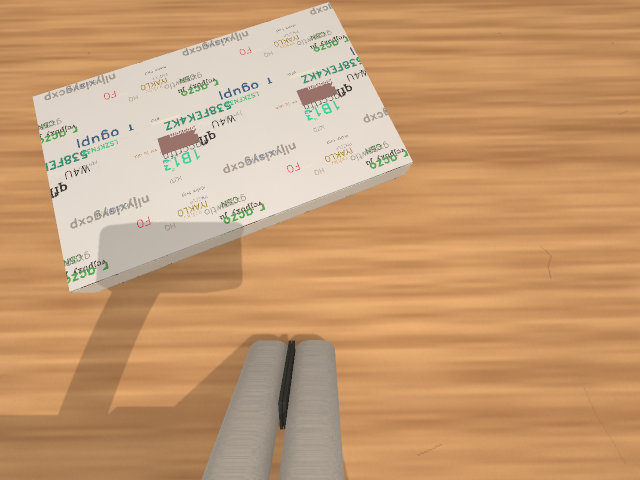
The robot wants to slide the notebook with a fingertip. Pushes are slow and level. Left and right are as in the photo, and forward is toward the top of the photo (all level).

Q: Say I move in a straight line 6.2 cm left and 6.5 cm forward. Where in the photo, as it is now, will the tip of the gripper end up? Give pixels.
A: (139, 176)

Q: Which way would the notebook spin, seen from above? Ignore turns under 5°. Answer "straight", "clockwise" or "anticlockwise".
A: clockwise
